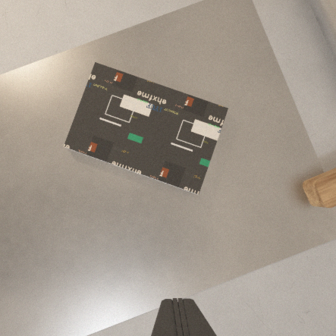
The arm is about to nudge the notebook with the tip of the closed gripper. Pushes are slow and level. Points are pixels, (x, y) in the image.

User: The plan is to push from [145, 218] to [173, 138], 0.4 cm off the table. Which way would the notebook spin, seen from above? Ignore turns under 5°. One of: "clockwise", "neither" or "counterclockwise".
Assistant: counterclockwise
